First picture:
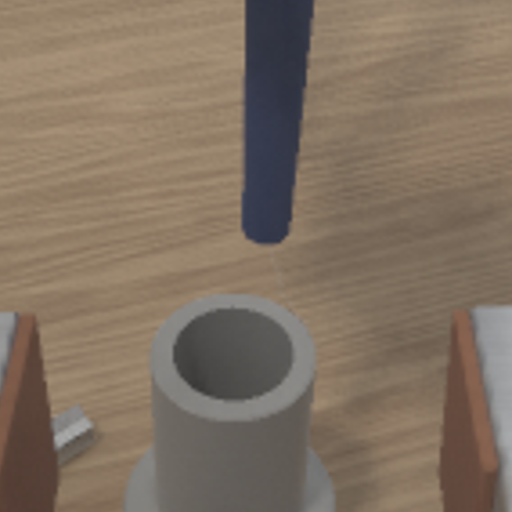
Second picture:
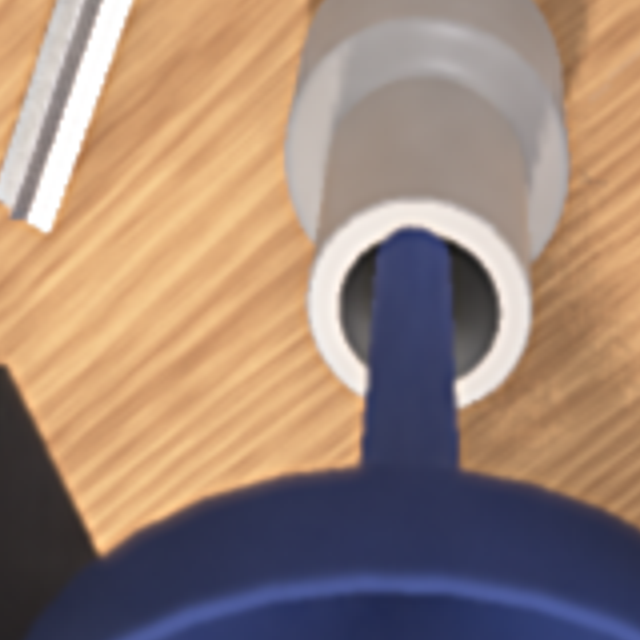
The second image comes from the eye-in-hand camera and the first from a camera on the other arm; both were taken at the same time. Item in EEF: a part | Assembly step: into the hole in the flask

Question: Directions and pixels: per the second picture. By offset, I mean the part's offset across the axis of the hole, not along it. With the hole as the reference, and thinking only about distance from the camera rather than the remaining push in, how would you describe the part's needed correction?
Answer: Further from the camera
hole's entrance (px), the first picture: (233,352)
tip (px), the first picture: (266,227)
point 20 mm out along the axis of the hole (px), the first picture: (235,253)
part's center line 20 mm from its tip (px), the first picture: (272,121)
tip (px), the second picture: (413,260)
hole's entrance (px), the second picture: (419,313)
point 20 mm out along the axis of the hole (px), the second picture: (414,409)
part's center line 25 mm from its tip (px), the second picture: (410,399)
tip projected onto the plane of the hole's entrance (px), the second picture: (417,198)
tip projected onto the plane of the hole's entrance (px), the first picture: (263,295)
